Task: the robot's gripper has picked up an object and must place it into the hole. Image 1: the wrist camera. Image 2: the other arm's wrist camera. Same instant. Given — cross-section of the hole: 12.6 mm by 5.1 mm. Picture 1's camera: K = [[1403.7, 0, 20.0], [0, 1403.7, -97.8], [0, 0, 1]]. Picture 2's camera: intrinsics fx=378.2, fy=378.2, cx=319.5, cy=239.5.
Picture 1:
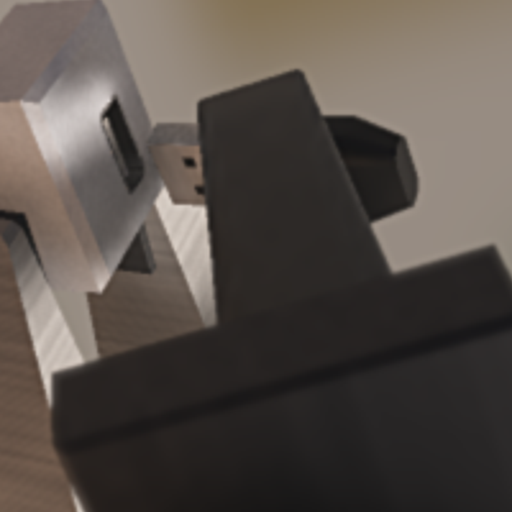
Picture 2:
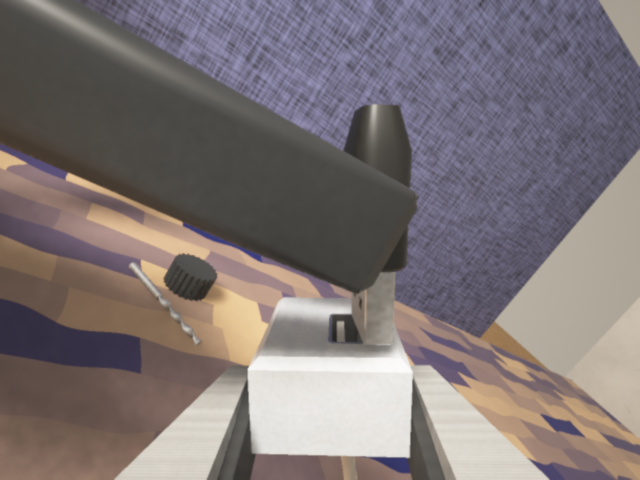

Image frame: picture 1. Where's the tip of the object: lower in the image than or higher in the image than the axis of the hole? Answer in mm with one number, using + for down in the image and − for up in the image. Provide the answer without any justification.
2.8
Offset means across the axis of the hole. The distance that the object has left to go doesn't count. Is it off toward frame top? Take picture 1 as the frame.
No
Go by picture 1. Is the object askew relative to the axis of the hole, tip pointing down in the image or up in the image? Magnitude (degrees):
Up, 2°
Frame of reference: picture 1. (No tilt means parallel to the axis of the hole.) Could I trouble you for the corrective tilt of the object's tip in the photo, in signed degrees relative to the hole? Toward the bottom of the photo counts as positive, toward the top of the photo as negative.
+2°
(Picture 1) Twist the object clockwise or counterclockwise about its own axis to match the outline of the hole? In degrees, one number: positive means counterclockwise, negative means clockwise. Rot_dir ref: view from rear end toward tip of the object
-7
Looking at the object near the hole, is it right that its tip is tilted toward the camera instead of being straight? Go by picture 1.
Yes
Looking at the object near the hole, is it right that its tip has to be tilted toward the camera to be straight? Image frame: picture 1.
No
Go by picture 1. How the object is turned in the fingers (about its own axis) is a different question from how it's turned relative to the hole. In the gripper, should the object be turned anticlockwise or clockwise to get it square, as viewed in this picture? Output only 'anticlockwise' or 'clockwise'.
clockwise
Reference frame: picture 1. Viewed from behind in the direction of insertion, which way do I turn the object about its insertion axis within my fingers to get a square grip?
Clockwise
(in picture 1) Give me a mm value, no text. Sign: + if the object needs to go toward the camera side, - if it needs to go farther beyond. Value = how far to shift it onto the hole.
7.0
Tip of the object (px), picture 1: [164, 163]
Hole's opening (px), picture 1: [123, 144]
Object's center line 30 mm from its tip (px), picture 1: [370, 170]
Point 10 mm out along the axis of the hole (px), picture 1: [187, 143]
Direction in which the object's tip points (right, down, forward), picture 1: [-0.84, 0.07, 0.54]
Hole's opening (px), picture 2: [345, 327]
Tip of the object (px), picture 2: [370, 328]
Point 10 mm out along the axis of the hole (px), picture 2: [345, 275]
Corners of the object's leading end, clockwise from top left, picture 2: [351, 314], [375, 313], [393, 345], [364, 346]
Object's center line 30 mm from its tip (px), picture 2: [374, 143]
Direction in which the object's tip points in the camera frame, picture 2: [0.01, 0.98, 0.22]
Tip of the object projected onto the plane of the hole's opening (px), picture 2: [369, 342]
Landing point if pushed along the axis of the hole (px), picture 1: [148, 163]
